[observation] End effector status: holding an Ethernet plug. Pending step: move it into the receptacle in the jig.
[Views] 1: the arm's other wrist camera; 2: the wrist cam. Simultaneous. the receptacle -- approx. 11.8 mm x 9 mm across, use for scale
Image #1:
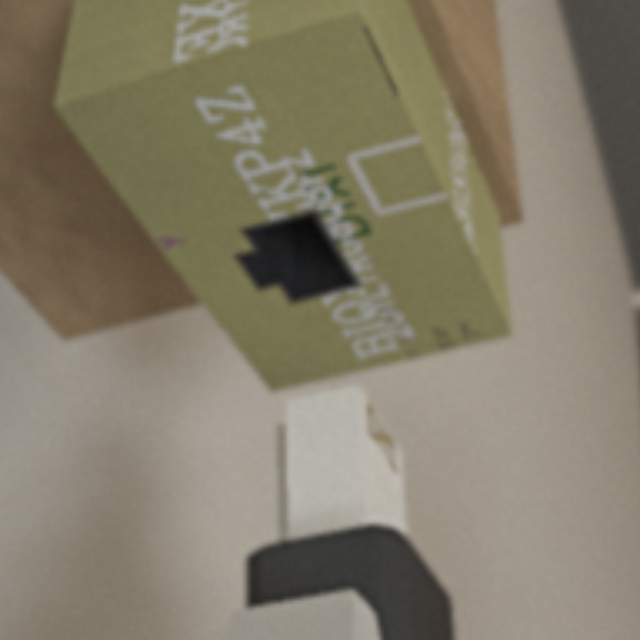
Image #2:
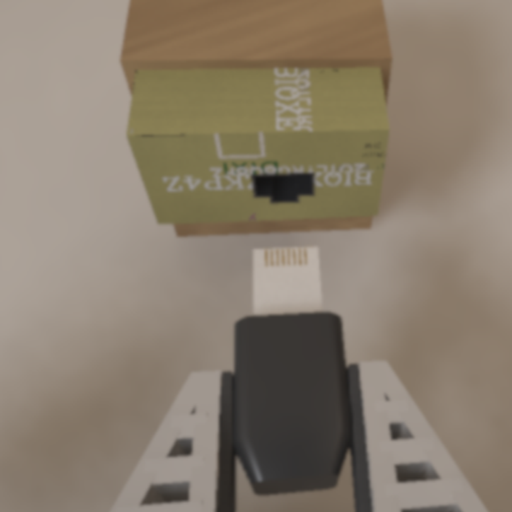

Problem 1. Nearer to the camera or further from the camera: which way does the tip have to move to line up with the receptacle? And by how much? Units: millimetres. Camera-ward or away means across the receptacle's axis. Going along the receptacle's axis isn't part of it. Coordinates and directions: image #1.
further, 1 mm
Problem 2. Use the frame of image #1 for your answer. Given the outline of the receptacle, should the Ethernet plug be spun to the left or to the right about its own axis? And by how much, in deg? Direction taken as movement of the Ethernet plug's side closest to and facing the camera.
left, 1°
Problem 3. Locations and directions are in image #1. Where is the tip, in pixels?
(344, 422)
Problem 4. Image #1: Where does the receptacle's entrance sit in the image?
(302, 258)
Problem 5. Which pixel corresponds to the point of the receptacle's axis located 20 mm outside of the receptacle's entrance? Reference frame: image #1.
(303, 432)
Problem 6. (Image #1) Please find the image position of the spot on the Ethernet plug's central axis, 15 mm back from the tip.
(352, 576)
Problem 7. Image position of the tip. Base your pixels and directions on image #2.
(285, 256)
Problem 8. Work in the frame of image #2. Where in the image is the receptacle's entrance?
(283, 185)
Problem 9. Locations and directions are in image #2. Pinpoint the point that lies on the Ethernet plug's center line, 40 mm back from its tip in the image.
(295, 479)
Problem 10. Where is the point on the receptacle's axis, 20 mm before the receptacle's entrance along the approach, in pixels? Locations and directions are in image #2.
(286, 267)
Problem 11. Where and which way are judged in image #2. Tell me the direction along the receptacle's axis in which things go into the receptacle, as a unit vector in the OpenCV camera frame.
[-0.10, -0.84, 0.54]
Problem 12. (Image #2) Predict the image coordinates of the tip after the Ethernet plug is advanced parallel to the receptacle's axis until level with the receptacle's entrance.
(283, 173)
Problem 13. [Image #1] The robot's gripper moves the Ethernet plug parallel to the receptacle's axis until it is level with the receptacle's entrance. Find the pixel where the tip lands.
(340, 248)
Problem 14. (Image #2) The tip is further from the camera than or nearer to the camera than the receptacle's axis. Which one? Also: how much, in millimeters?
nearer, 4 mm
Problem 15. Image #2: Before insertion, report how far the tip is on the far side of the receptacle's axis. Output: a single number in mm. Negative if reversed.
-4
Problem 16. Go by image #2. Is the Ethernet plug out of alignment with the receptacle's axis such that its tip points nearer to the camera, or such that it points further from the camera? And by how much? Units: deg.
0°
